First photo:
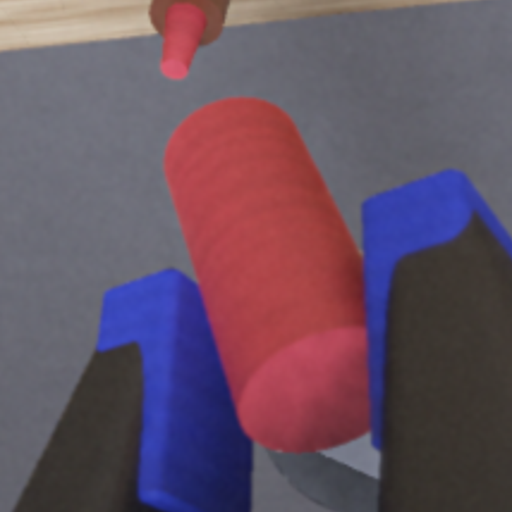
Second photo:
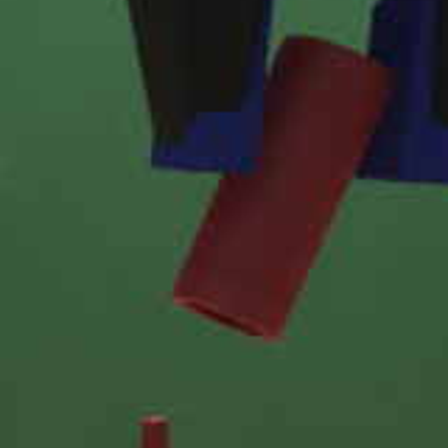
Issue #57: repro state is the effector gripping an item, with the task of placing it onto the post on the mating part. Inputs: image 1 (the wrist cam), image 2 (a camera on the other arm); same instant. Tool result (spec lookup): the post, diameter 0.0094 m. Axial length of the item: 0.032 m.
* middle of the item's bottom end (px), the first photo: (232, 156)
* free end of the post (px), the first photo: (174, 69)
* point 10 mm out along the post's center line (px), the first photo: (157, 139)
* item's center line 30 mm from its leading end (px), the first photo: (319, 372)
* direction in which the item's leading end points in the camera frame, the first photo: [-0.28, -0.65, 0.70]
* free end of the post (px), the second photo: (155, 419)
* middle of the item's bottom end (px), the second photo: (223, 319)
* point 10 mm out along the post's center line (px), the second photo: (155, 337)
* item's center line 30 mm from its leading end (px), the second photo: (329, 80)
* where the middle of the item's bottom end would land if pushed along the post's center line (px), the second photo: (222, 419)
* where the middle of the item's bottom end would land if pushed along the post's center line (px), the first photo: (248, 70)

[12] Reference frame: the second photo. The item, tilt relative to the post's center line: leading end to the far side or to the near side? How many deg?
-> near side, 11°

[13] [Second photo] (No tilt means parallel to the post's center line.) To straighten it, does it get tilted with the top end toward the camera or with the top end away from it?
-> Top toward

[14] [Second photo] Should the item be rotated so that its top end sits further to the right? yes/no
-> no

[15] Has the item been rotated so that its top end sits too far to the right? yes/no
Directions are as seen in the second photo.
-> yes

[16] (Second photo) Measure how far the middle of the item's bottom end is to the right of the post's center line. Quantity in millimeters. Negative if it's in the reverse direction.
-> 8.0

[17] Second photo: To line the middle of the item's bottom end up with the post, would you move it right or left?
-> left

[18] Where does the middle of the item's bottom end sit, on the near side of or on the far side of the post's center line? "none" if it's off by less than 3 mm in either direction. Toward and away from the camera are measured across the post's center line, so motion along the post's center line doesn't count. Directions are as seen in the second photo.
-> none

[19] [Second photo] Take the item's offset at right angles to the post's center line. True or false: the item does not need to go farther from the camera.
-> False

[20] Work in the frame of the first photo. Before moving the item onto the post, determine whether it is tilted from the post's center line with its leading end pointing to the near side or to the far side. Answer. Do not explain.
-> far side

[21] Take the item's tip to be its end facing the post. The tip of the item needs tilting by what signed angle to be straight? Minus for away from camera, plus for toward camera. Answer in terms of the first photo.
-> +19°

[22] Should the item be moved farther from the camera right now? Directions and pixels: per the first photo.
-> Yes

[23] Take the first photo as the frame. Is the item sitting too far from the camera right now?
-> No
